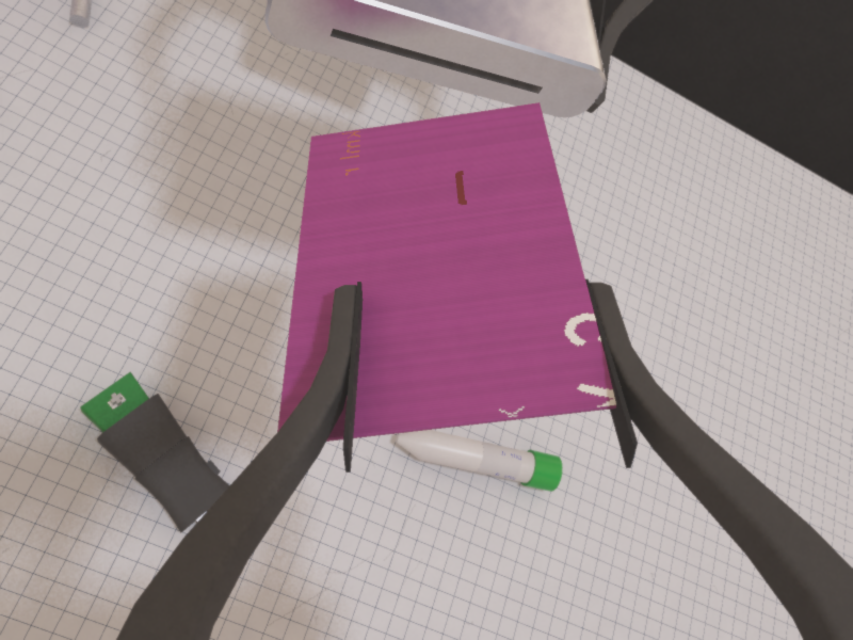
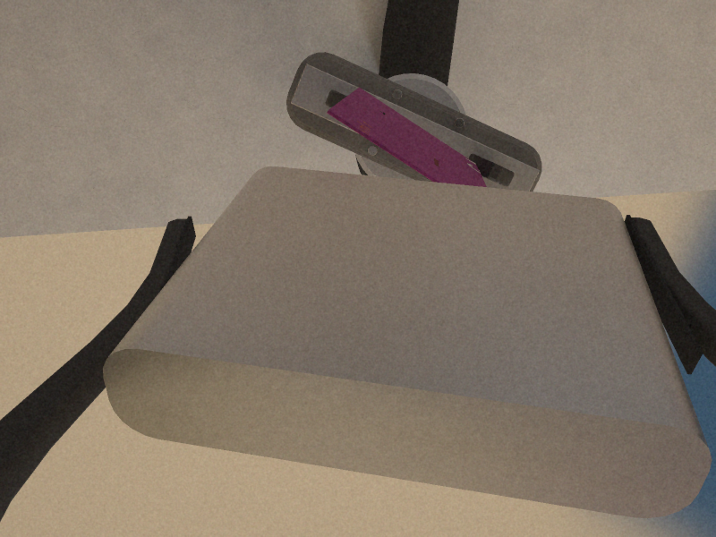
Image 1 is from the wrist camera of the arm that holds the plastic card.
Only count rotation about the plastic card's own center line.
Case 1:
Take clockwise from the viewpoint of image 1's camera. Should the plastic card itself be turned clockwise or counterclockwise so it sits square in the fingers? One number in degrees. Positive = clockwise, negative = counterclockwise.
8
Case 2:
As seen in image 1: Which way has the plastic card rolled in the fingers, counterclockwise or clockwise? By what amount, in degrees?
8° counterclockwise
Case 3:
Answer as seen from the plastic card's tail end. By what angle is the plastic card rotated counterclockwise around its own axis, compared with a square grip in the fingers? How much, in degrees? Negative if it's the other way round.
8
